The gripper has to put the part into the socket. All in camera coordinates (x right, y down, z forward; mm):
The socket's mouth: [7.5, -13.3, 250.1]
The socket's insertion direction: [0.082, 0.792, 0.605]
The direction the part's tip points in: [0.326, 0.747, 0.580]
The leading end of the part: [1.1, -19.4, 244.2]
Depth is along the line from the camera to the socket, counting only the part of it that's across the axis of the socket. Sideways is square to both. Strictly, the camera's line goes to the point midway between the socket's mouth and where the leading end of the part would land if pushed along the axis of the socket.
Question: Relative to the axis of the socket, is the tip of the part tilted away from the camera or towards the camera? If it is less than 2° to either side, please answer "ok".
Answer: ok

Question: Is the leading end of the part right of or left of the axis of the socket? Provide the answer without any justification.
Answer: Left

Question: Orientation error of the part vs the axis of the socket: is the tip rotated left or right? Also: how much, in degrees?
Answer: 14° right

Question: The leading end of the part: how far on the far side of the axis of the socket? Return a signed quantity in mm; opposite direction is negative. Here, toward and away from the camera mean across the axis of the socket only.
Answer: -0.8
